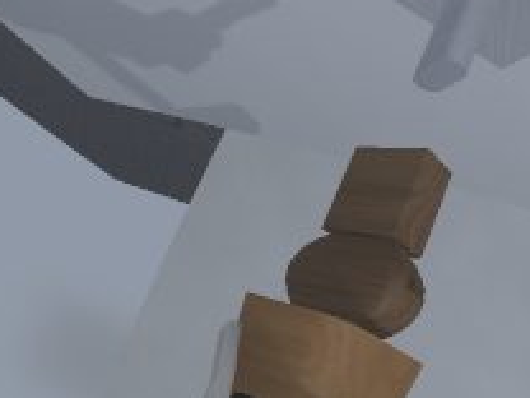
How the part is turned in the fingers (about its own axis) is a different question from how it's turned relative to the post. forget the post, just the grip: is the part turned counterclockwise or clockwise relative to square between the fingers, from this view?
clockwise

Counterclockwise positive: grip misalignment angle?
-27°

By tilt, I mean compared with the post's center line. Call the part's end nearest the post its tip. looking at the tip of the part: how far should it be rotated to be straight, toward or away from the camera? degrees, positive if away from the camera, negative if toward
-2°

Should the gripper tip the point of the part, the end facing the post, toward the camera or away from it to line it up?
Toward the camera

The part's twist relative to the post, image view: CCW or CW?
CW

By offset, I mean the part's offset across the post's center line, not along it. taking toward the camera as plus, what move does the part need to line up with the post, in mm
+17.9 mm
